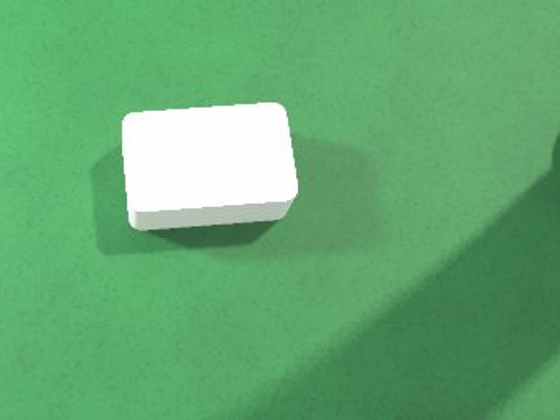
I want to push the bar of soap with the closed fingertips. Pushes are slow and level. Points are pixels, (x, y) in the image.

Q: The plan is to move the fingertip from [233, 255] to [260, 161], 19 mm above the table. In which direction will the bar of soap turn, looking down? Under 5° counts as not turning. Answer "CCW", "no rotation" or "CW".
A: CCW

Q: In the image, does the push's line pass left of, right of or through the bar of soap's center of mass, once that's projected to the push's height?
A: Right of it

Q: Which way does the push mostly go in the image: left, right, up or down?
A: up
